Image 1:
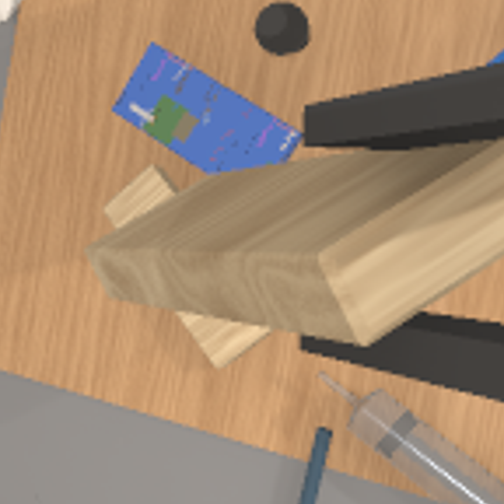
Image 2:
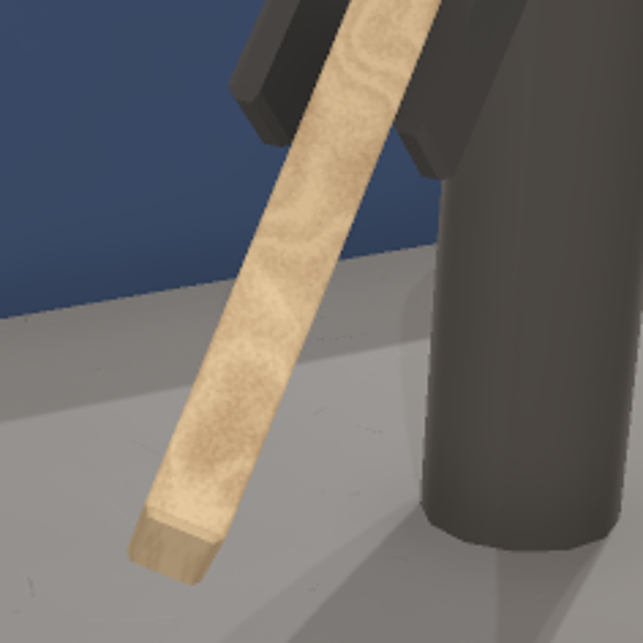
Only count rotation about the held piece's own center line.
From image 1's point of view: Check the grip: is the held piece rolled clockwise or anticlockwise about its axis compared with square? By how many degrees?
Anticlockwise, 30°

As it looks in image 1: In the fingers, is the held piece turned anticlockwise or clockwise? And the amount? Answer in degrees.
Anticlockwise, 30°

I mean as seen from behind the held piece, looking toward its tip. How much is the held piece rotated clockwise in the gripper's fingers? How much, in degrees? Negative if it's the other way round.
-30

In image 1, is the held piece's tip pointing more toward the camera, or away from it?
Away
